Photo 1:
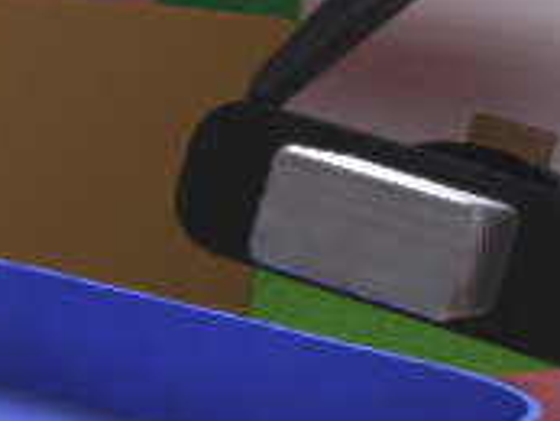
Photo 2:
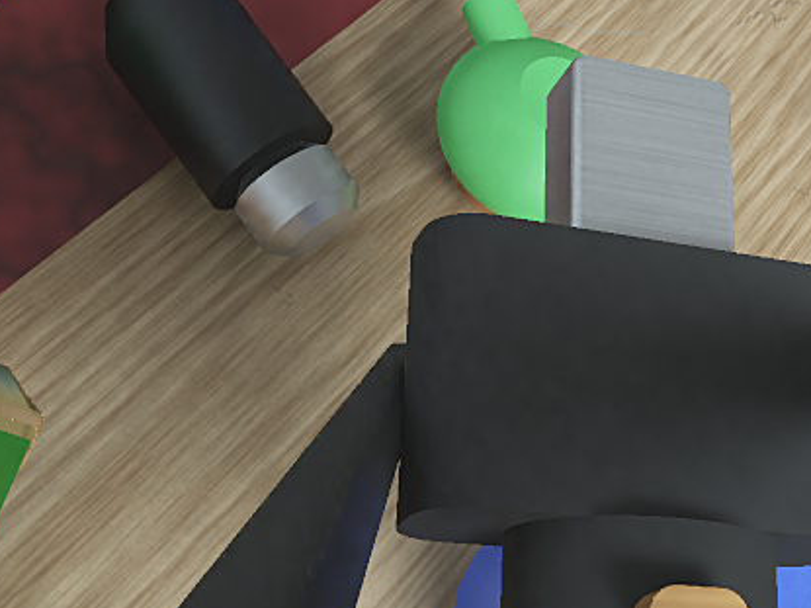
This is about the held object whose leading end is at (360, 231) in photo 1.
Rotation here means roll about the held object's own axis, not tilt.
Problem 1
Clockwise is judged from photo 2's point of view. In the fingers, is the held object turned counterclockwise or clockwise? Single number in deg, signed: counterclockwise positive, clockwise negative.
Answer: -23
